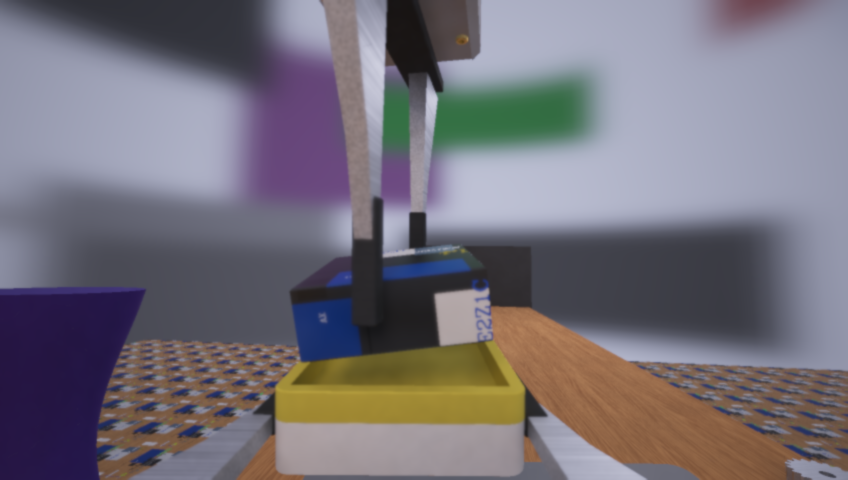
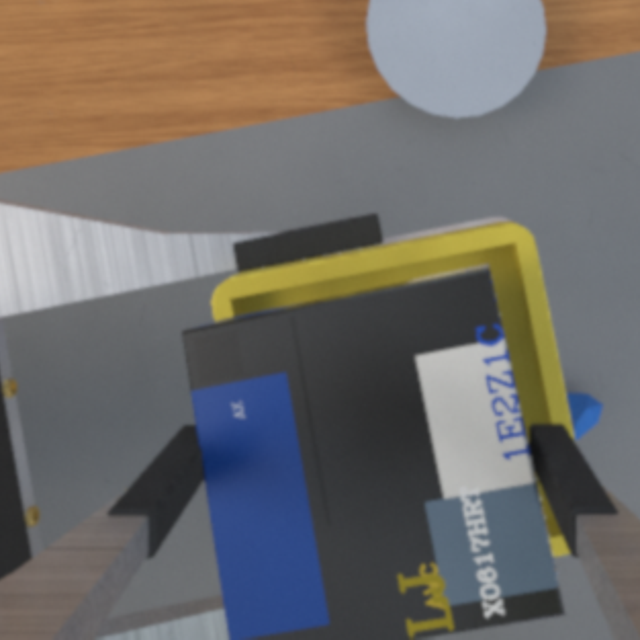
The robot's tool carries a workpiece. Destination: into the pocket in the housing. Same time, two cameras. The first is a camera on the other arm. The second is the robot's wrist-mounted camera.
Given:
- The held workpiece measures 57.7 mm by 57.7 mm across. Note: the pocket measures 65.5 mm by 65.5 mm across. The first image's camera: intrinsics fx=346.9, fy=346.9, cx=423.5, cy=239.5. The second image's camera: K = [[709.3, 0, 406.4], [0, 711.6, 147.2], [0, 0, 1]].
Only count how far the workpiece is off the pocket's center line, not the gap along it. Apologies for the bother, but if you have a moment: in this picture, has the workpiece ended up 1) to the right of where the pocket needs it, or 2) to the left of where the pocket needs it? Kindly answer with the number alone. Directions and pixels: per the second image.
2
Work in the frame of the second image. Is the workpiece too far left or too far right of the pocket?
left
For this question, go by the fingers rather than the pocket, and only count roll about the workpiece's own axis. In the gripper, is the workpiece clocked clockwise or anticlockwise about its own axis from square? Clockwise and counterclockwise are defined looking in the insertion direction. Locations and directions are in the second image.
anticlockwise
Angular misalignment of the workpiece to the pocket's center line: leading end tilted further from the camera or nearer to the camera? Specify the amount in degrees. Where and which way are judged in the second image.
further, 5.3°
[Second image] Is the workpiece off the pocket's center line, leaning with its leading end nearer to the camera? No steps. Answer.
no
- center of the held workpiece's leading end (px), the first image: (401, 319)
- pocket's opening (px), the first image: (405, 349)
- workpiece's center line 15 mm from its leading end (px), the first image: (396, 281)
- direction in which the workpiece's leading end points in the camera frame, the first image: [0.11, 0.99, 0.11]
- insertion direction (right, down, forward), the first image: [-0.01, 1.00, 0.02]
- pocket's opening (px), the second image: (401, 415)
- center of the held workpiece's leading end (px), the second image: (381, 431)
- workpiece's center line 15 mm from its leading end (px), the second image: (369, 453)
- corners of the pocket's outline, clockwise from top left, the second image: (230, 298), (515, 242), (573, 533), (284, 591)
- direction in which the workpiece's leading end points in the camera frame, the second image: [0.11, 0.13, 0.98]
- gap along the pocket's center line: 12 mm
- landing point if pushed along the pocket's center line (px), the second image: (383, 411)
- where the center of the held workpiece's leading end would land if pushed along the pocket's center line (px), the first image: (401, 352)
